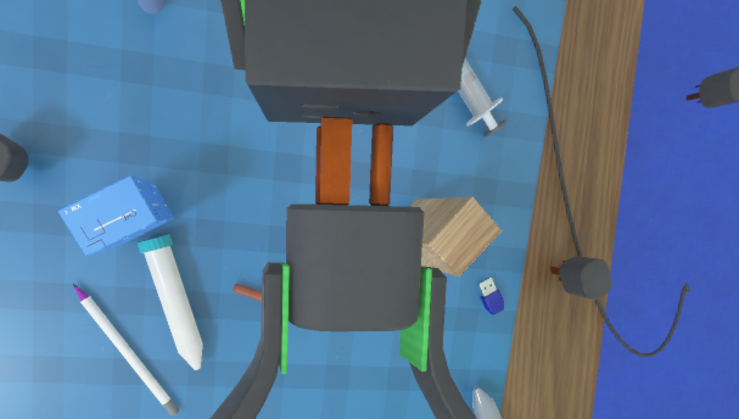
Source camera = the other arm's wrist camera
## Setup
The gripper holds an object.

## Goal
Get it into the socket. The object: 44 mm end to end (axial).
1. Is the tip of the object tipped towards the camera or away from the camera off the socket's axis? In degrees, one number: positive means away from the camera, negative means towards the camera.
0
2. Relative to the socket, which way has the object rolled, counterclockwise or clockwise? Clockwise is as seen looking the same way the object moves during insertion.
clockwise
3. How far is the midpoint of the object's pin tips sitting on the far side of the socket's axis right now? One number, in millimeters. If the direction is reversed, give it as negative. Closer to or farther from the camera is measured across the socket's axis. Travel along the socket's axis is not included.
-4.7
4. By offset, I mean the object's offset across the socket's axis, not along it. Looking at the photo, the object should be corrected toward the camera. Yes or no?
No
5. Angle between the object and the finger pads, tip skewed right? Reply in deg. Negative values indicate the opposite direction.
-1
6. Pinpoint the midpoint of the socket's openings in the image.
[341, 112]
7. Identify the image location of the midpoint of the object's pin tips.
[356, 123]
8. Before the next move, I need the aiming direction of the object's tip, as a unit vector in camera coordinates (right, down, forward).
[0.02, -0.98, -0.18]
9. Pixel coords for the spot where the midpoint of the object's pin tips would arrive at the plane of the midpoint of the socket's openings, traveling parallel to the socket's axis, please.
[357, 108]
